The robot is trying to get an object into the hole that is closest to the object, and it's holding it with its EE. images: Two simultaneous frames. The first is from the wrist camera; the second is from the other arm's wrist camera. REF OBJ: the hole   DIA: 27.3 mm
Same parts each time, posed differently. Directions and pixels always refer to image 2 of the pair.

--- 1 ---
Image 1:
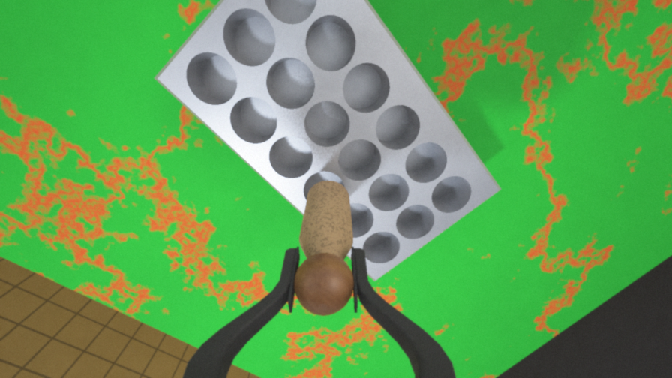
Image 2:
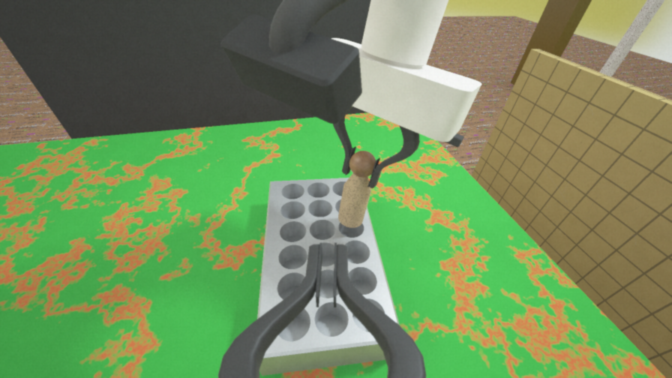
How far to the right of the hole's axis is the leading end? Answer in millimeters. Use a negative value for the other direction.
-1.9

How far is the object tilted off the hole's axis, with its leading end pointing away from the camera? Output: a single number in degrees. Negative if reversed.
-2

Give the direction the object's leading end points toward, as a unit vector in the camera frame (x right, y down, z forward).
[-0.13, 0.75, 0.65]

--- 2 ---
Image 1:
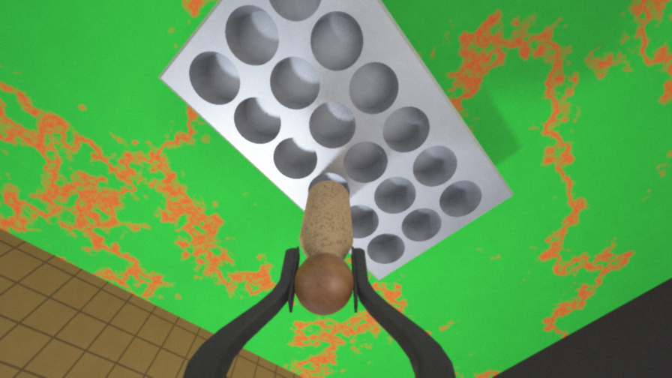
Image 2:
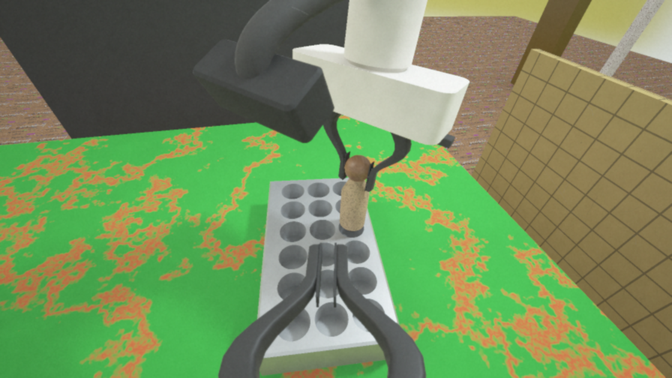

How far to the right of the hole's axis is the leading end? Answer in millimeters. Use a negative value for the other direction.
0.0

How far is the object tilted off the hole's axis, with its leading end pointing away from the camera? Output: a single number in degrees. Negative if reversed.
0

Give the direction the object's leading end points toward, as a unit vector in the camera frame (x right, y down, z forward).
[-0.04, 0.74, 0.67]

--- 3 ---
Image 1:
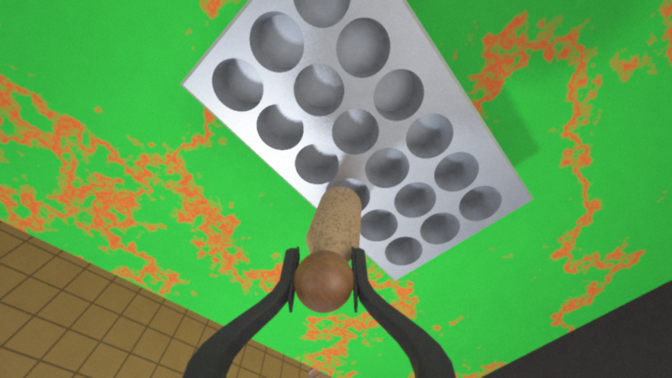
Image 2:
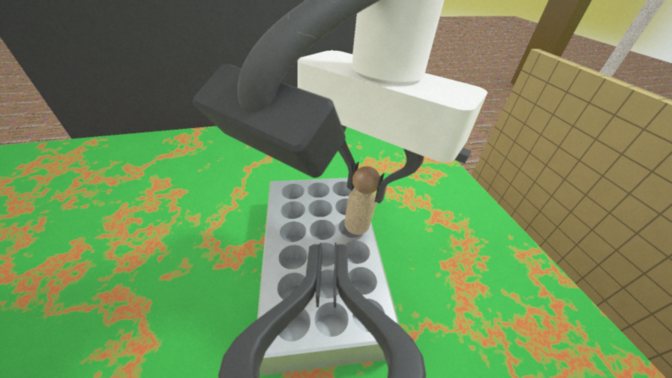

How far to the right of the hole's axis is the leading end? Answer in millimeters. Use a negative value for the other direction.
5.5

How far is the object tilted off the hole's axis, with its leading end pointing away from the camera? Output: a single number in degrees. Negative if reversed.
9

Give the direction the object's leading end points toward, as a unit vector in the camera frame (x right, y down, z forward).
[-0.06, 0.63, 0.78]

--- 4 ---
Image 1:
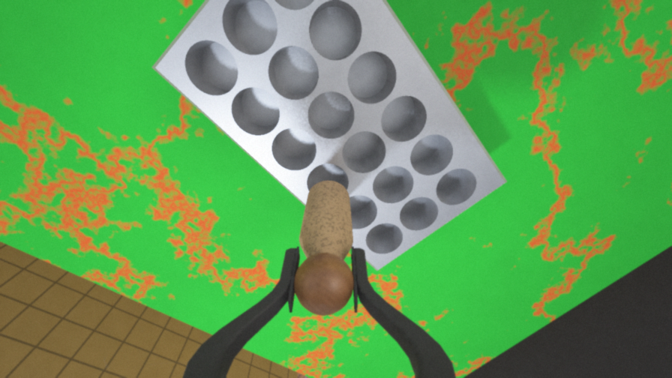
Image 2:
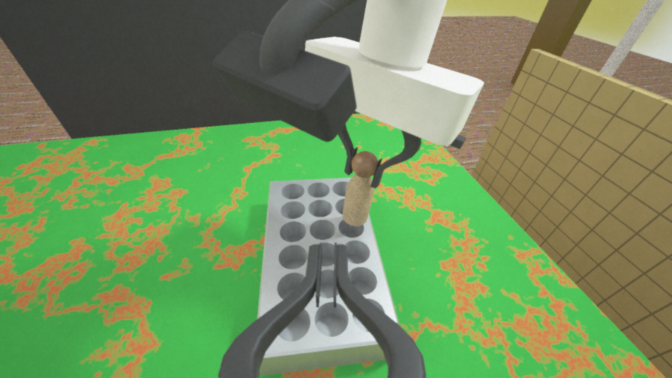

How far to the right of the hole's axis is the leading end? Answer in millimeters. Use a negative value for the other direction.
2.3

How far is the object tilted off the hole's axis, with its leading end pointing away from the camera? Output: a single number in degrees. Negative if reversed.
1

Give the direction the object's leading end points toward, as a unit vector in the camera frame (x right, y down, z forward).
[-0.09, 0.72, 0.69]

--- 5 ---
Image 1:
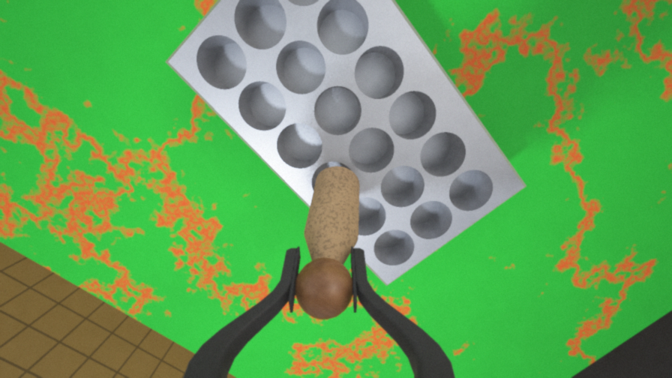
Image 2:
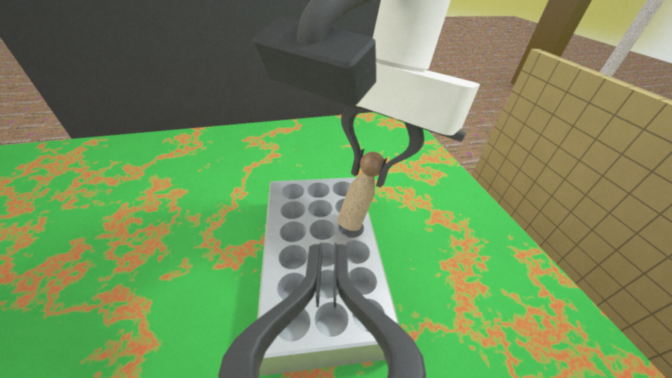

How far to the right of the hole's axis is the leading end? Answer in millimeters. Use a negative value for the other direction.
-2.9

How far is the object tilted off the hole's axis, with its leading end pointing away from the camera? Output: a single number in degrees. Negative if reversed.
-15

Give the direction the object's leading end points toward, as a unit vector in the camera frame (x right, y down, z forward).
[-0.30, 0.84, 0.45]
